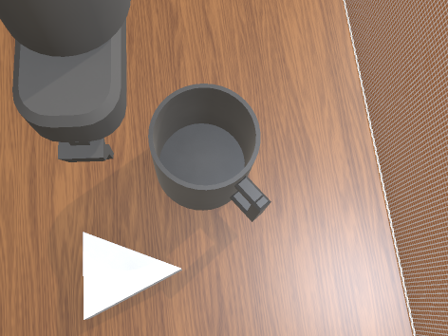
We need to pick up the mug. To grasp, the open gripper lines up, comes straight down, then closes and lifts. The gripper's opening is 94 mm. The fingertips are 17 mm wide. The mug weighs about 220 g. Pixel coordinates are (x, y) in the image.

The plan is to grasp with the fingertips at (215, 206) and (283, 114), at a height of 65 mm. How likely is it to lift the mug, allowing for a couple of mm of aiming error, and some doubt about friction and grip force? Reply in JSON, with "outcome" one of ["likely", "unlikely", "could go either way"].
{"outcome": "likely"}
